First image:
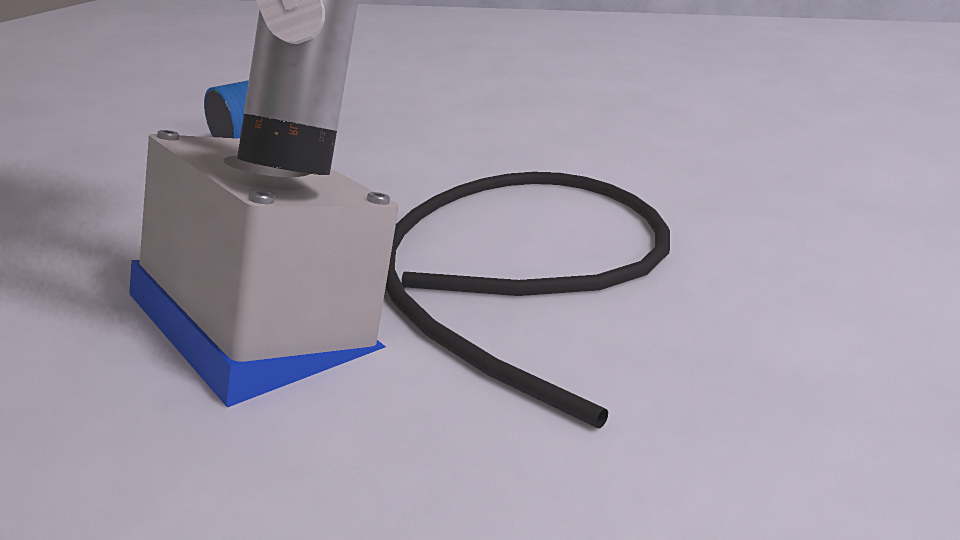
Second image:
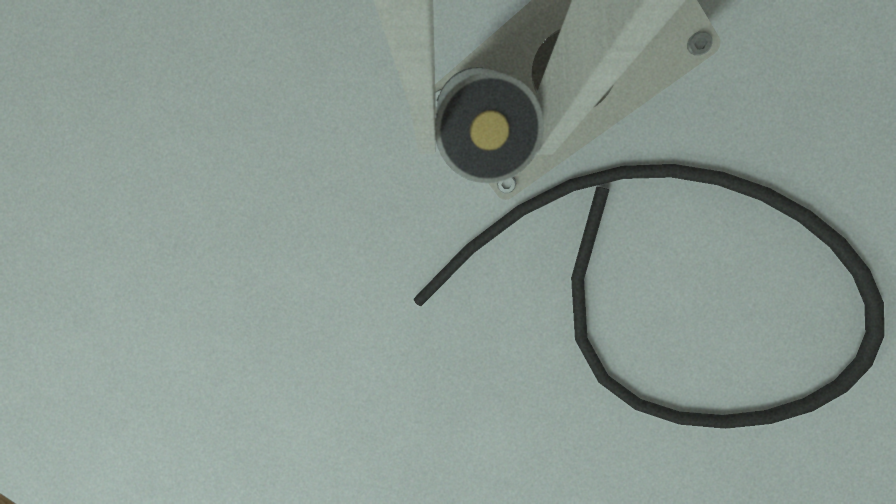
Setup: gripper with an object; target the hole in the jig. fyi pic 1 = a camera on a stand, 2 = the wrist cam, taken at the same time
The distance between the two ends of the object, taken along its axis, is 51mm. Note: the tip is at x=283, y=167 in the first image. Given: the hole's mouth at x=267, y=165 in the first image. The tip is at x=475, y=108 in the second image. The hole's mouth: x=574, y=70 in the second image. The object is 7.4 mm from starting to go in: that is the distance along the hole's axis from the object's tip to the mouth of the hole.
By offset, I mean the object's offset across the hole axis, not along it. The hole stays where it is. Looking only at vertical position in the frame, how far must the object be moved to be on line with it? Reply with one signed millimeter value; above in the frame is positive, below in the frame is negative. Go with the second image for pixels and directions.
+11.8 mm

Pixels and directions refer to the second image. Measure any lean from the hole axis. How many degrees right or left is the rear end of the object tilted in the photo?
10° right.

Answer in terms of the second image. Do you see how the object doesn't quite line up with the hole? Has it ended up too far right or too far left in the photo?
It's ended up too far left.

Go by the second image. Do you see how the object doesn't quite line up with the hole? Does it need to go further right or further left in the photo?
It needs to go further right.

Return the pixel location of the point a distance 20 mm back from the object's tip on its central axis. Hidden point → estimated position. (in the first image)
x=294, y=97

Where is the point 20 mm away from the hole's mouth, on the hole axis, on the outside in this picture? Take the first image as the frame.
x=275, y=103

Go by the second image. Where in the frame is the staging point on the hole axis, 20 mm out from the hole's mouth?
x=579, y=72

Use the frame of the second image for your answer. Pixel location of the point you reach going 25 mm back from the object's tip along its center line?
x=481, y=117

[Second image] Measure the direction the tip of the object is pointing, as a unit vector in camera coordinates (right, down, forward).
[-0.01, -0.38, 0.93]

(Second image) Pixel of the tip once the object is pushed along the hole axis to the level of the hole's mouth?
x=478, y=106

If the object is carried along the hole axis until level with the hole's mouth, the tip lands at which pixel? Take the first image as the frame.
x=280, y=192

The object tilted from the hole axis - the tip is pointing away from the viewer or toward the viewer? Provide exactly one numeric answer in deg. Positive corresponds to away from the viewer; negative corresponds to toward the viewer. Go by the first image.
-10

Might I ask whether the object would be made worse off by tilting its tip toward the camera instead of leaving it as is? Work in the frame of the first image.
Yes
